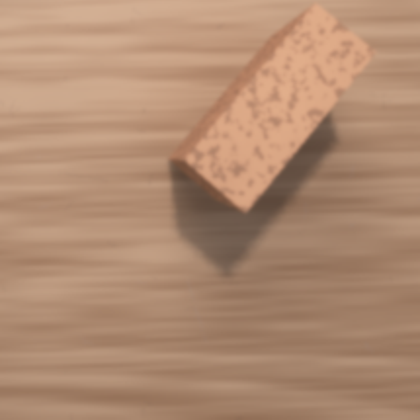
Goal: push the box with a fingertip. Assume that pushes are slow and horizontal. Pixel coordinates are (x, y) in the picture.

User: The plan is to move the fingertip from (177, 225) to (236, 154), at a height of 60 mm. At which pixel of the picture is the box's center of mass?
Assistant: (260, 111)

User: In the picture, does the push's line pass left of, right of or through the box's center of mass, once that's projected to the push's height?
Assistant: Through it

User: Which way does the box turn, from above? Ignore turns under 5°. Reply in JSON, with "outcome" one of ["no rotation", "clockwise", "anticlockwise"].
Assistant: {"outcome": "no rotation"}
